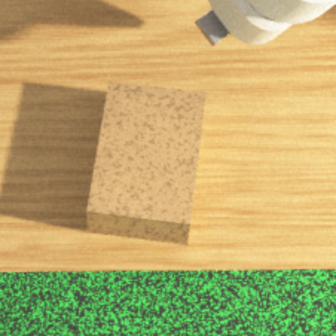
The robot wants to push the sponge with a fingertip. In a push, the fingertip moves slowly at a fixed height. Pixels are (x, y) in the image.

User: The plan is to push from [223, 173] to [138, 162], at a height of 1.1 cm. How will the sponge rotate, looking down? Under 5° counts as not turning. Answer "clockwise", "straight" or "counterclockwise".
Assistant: straight

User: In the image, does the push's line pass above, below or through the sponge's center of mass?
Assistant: Through it
